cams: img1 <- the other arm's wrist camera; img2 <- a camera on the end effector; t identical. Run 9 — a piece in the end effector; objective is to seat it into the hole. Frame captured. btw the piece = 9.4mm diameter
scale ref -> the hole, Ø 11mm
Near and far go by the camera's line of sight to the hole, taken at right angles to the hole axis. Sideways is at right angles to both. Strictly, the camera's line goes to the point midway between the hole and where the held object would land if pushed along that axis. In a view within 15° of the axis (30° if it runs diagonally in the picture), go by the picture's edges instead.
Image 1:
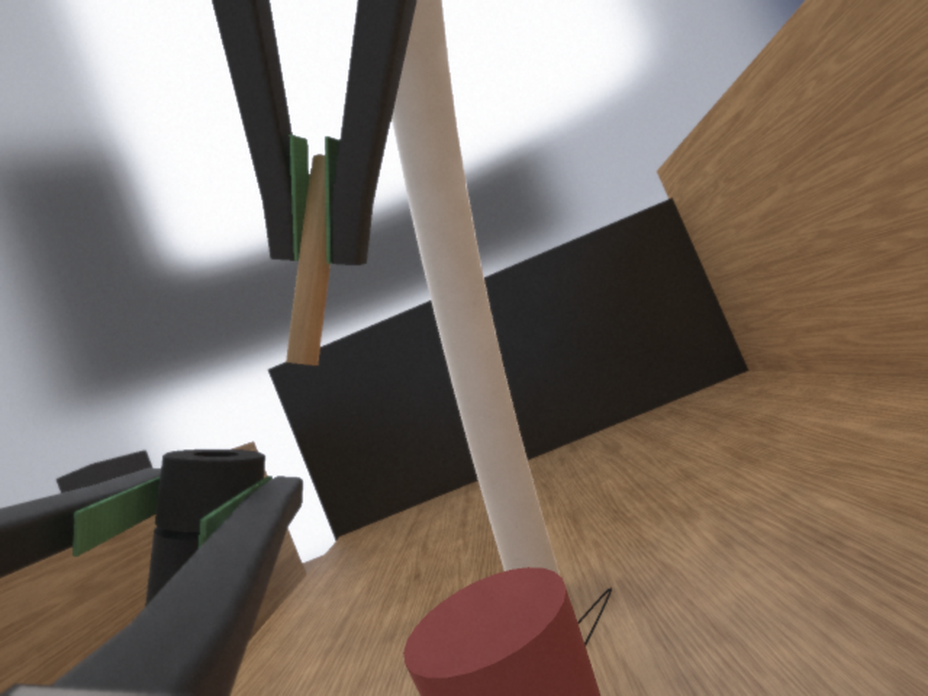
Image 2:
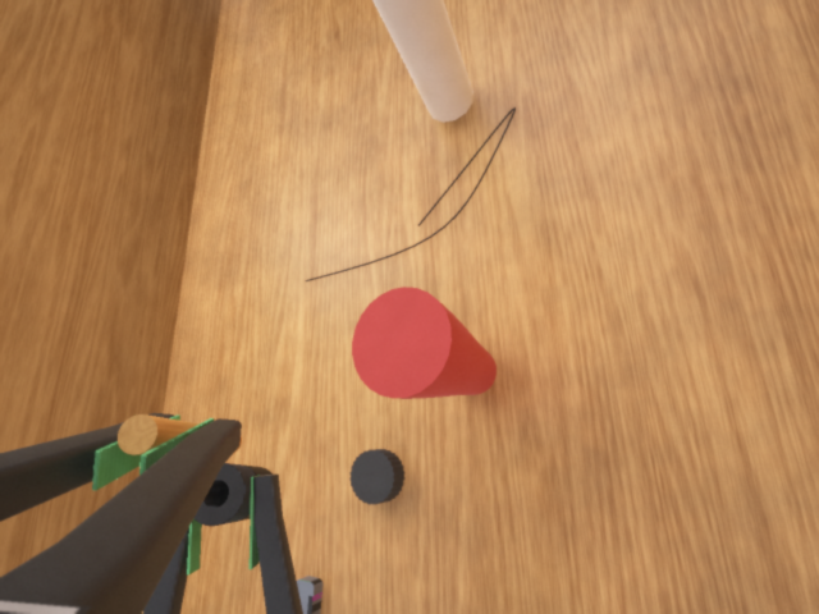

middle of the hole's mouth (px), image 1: (216,454)
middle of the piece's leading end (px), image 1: (302,363)
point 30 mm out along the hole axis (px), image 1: (228,341)
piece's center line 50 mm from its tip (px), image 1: (322,202)
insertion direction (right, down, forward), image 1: [-0.06, 0.99, -0.10]
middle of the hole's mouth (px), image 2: (215,493)
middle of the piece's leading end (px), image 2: (229,442)
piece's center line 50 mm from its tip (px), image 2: (163,436)
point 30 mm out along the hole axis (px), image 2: (179,495)
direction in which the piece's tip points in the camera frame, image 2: [-0.03, 0.32, 0.95]
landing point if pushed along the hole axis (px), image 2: (253,447)
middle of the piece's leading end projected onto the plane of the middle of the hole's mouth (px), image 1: (294,450)
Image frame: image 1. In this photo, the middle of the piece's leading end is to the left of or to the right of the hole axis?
right
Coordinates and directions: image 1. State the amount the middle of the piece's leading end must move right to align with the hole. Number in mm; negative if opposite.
-20.1
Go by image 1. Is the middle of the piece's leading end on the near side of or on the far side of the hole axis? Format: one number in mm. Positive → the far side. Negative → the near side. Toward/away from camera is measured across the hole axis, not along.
+10.8
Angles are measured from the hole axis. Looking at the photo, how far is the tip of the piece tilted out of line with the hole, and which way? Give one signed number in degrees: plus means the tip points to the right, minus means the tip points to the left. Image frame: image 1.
-2°
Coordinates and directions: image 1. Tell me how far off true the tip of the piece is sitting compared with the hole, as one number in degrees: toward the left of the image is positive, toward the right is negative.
2°
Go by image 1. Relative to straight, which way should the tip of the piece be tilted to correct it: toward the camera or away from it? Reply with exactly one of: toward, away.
toward
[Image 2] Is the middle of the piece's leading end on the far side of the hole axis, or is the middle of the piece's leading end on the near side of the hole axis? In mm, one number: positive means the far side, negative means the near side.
-12.1
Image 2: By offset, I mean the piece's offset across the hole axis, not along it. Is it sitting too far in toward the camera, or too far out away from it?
Too far in toward the camera
